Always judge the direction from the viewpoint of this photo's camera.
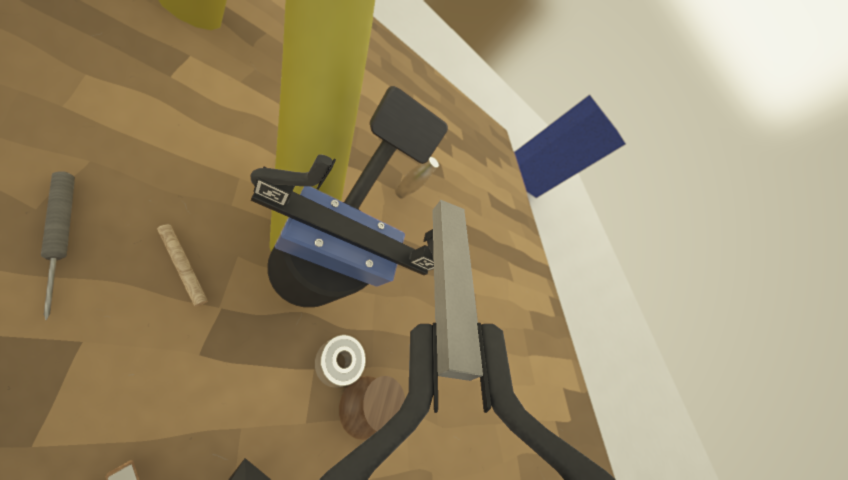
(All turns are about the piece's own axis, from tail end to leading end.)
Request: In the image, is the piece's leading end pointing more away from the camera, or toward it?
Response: Away

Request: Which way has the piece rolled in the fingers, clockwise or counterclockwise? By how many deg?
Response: Clockwise, 28 deg

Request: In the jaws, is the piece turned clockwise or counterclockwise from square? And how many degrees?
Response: Clockwise, 28 deg
